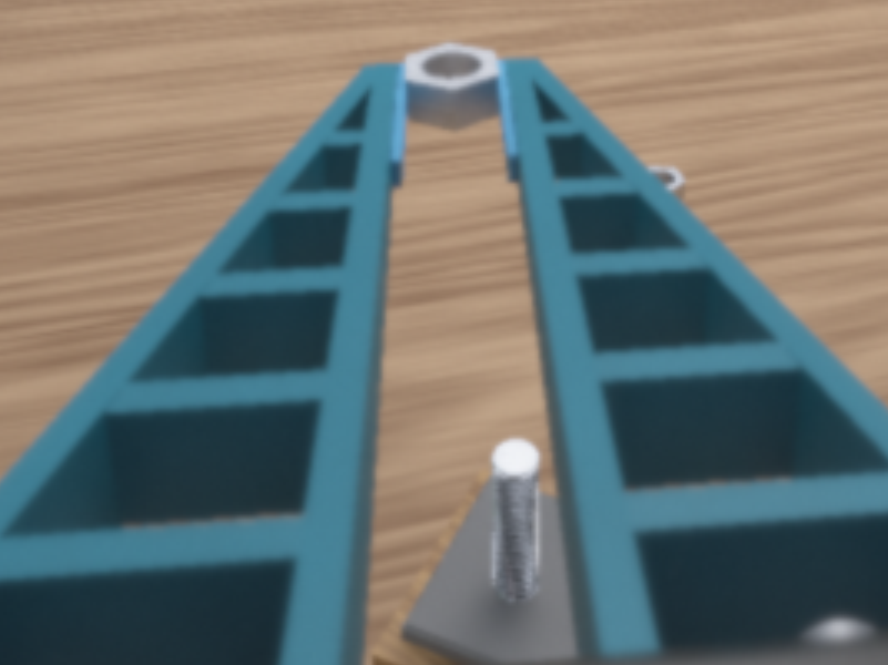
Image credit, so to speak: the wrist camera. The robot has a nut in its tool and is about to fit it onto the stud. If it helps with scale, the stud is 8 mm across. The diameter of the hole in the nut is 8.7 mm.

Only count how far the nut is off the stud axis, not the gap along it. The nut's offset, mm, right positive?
-8.5 mm
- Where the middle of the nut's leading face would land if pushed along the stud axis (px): (464, 462)
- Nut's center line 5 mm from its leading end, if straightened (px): (451, 76)
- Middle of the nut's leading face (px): (452, 107)
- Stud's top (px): (515, 456)
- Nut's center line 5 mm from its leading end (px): (451, 76)
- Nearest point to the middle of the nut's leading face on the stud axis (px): (511, 103)
